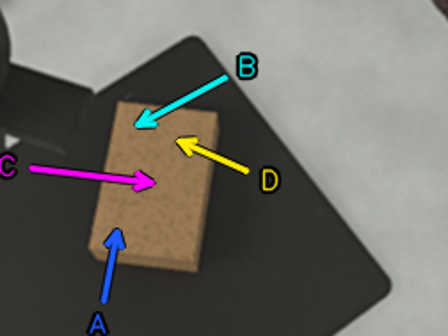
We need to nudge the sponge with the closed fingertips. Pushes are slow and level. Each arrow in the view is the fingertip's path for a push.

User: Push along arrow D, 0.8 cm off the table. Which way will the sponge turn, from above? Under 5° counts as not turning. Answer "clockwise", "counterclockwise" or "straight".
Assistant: counterclockwise
